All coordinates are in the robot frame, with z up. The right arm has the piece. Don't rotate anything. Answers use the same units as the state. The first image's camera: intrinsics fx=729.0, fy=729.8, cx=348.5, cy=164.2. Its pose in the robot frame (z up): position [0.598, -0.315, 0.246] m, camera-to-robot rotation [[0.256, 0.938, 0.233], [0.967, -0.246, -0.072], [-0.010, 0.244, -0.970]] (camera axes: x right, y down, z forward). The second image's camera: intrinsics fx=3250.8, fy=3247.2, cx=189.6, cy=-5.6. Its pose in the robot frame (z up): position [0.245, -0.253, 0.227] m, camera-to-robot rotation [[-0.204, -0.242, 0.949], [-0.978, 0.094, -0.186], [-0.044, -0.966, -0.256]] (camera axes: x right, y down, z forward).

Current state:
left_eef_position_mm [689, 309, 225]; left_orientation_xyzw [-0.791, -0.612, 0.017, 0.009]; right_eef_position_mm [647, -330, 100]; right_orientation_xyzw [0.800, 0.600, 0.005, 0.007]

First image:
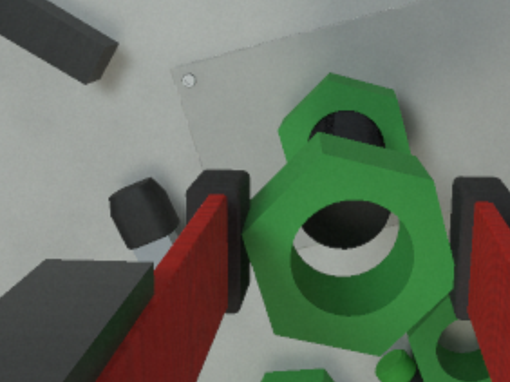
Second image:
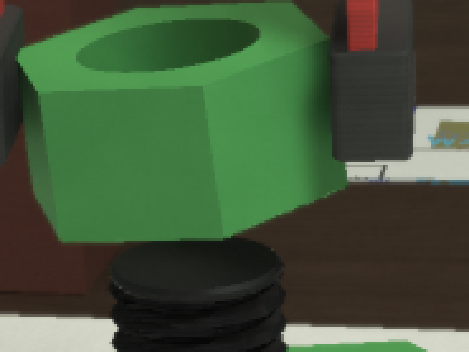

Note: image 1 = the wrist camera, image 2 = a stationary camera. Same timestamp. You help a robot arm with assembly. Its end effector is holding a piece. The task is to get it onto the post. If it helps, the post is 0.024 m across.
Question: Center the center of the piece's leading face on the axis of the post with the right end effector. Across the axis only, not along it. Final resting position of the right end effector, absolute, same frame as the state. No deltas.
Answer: [645, -330, 100]
